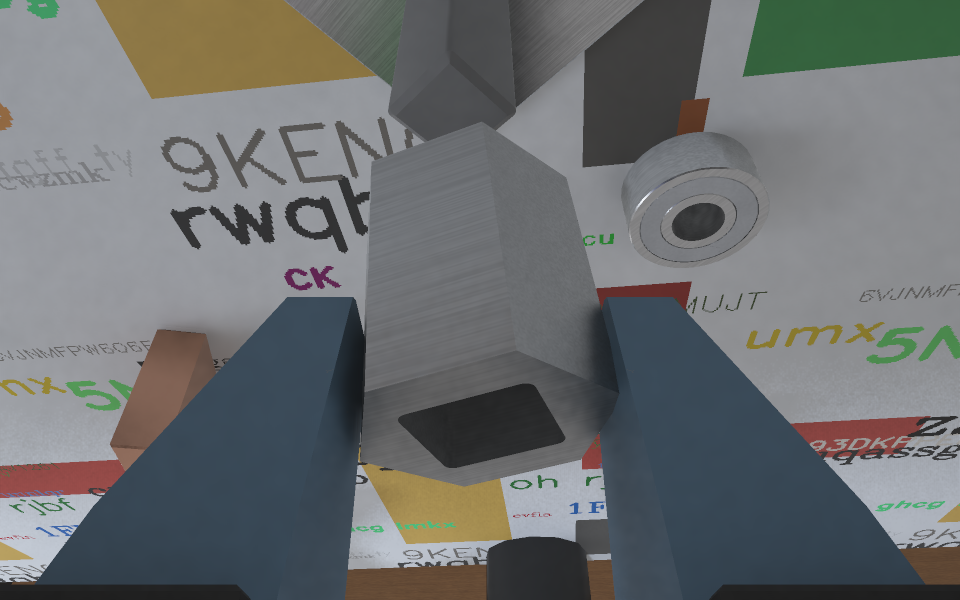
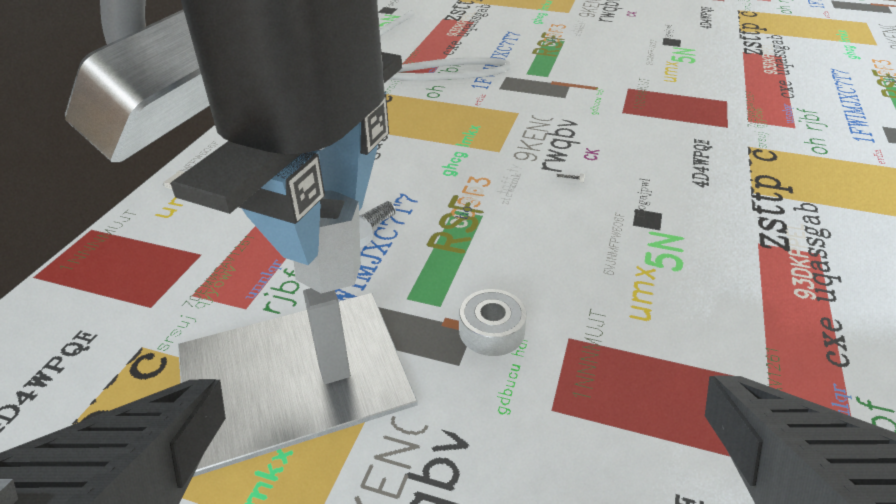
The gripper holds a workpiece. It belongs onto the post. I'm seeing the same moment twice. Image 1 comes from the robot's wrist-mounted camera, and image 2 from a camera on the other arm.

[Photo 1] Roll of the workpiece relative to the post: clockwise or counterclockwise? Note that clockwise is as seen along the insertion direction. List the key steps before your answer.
Across its leading end, its midline runs from (372, 240) to (559, 178)
Matched to the post, that would run from (399, 262) to (538, 148)
So it's rolled about 25° clockwise
Answer: clockwise

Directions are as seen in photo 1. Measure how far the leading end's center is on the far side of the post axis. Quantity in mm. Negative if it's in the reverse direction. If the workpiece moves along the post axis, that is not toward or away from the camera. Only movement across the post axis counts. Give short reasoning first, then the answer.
Photo 1: leading end at (462, 210), post at (451, 115)
Photo 2: leading end at (328, 272), post at (320, 294)
Let g be the gap along the axis, d the offset away from photo 1's camera, and s the offset to the right in photo 1
s ≈ 1.9 mm
In photo 1 it looks 11.3 mm out along the axis: 0.55 g + 0.83 d - 0.02 s = 11.3
In photo 2 it looks 8.0 mm out along the axis: 0.73 g - 0.47 d + 0.49 s = 8.0
Solving: g = 13.0 mm, d = 5.1 mm
Answer: 5.1

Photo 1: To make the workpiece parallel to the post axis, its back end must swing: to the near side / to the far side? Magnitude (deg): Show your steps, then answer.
If it were straight, the workpiece would be seen about 42° from end-on
It's seen about 43° from end-on
Its back end leans 43 - 42 = 1° to the far side, so its leading end points to the near side
Answer: near side, 1 degree

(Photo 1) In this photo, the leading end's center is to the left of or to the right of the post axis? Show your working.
Leading end at (462, 210), post at (451, 115)
Gap along the axis ≈ 12.9 mm
Pushed straight on, it lands at (464, 148)
Its miss has a component of 13.7 px right
Scale that way ≈ 7.35 px/mm
Offset = 13.7 / 7.35 = 1.9 mm
Answer: right
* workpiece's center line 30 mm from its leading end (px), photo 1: (485, 424)
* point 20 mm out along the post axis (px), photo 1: (446, 218)
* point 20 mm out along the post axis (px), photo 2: (313, 258)
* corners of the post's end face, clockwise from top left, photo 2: (304, 289), (330, 283), (335, 299), (309, 306)
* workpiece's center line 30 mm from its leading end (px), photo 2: (324, 209)
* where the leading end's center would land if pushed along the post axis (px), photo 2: (332, 295)
